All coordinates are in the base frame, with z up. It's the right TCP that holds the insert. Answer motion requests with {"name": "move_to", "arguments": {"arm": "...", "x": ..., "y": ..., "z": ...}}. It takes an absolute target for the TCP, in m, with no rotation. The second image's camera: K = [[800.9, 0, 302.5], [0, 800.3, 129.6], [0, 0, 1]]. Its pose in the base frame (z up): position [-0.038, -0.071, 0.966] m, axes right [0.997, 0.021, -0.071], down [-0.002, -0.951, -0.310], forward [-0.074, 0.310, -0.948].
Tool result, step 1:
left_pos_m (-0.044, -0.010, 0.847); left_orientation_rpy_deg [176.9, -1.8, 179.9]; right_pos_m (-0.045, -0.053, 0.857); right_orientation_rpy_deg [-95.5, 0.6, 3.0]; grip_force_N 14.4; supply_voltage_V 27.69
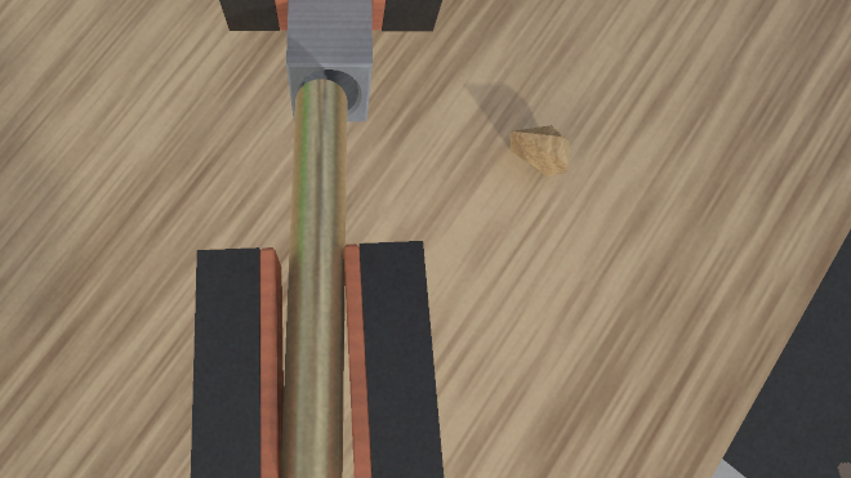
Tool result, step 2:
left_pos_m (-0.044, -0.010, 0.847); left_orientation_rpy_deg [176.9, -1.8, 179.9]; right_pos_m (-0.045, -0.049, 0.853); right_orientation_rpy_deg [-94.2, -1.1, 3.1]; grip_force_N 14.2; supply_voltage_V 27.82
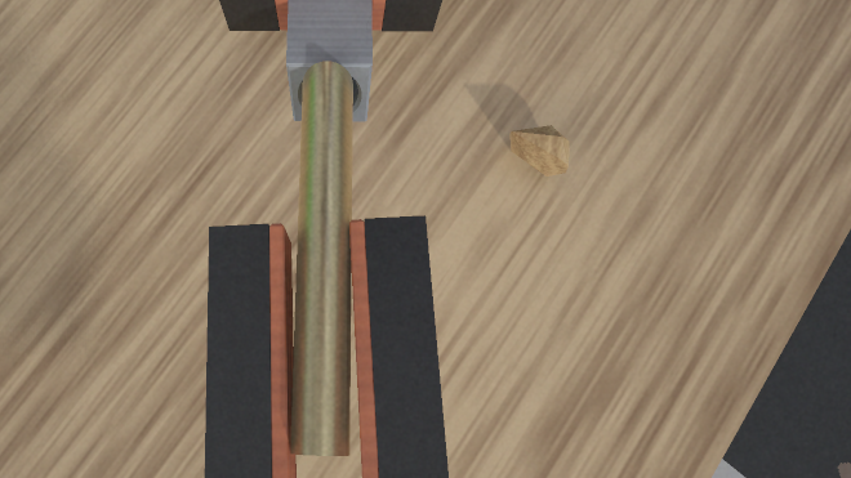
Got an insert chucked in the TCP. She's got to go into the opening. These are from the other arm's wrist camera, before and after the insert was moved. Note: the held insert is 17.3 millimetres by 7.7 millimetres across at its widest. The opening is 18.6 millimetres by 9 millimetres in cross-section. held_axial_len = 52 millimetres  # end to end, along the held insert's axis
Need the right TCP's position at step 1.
(-0.045, -0.053, 0.857)
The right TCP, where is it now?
(-0.045, -0.049, 0.853)
